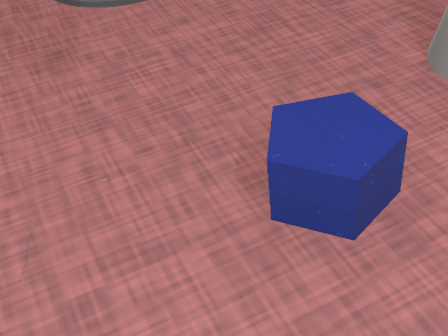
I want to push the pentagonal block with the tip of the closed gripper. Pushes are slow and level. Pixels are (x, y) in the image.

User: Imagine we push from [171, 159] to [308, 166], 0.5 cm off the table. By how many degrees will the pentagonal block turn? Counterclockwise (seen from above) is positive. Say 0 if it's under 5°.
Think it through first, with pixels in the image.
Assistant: In the image, it goes mostly right.
The center of mass is at [330, 162]. Projected to the push's height, it's at [330, 180].
The push's line passes above the center of mass.
Pushing right, above the center of mass, turns it clockwise.
Answer: -33
